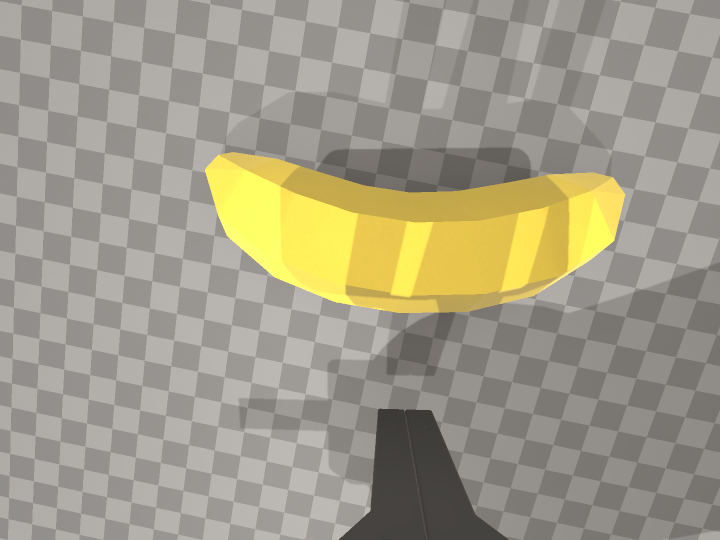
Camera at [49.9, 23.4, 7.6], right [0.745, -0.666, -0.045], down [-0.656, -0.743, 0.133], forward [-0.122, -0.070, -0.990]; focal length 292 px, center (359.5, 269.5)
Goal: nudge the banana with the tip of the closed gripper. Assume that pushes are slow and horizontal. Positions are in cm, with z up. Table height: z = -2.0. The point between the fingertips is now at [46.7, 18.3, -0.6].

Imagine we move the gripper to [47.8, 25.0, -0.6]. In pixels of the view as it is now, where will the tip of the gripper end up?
[279, 239]

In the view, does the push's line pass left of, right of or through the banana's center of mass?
Left of it

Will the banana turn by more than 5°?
Yes

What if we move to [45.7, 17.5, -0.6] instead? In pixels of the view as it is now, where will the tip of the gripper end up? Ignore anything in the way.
[396, 465]

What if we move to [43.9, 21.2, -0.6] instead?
[276, 415]
